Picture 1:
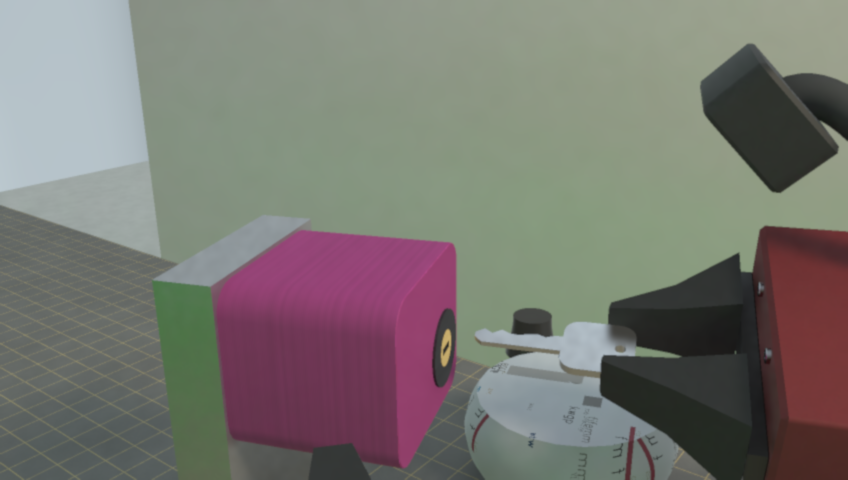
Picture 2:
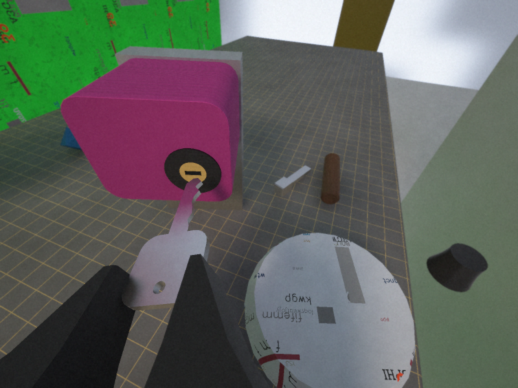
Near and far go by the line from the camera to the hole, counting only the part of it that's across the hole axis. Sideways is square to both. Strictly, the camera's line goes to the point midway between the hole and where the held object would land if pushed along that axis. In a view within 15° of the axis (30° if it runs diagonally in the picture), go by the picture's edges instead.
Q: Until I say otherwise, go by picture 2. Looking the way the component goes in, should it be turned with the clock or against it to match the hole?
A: With it
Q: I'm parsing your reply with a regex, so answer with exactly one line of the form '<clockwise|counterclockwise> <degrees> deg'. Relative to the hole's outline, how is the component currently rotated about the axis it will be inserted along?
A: counterclockwise 15 deg
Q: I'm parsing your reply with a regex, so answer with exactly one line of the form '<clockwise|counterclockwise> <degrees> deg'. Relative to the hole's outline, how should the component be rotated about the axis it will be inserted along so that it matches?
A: clockwise 15 deg
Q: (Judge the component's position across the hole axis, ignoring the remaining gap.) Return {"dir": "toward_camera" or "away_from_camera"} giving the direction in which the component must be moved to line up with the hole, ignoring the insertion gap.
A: {"dir": "away_from_camera"}
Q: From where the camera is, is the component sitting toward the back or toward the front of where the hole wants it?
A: front
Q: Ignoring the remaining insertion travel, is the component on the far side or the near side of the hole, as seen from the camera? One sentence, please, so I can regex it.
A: It is on the near side.
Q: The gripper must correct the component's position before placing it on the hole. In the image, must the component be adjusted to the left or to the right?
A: To the left
